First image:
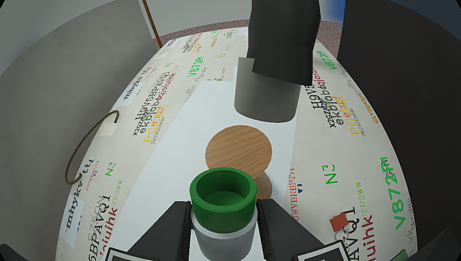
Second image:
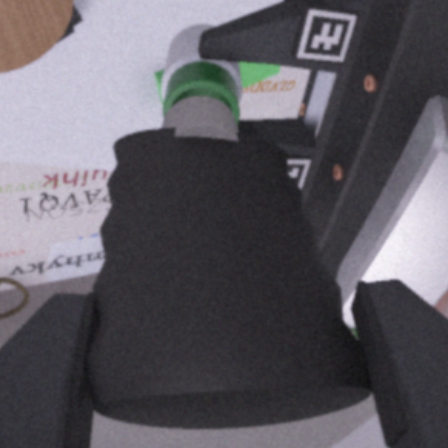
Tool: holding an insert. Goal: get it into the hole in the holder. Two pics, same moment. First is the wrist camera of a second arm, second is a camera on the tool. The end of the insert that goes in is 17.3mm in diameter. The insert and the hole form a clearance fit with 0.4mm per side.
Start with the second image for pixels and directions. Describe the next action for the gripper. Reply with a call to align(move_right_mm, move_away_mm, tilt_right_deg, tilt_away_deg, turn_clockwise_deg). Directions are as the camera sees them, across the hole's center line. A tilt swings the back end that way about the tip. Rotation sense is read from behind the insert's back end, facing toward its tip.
align(0.5, 12.1, -4, 4, 0)
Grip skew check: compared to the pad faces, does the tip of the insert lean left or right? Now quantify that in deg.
Left, 5°
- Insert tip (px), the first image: (264, 111)
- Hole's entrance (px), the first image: (223, 185)
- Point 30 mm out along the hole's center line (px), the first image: (221, 93)
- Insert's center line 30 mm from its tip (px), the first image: (277, 4)
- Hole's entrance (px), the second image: (201, 114)
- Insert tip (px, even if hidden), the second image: (198, 128)
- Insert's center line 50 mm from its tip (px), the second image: (223, 303)
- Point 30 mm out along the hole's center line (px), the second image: (200, 183)
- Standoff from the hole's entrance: 24.6 mm
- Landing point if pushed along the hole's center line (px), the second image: (200, 77)
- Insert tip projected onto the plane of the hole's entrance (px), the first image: (257, 180)
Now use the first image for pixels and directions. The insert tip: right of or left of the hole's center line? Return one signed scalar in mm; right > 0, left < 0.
11.6
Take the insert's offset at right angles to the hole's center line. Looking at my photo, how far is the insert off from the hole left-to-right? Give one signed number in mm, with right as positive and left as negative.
+11.6 mm
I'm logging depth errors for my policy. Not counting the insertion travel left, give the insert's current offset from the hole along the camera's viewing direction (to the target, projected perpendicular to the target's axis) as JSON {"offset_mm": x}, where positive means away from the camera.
{"offset_mm": 3.5}
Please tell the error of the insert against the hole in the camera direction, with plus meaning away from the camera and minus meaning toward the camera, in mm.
+3.5 mm
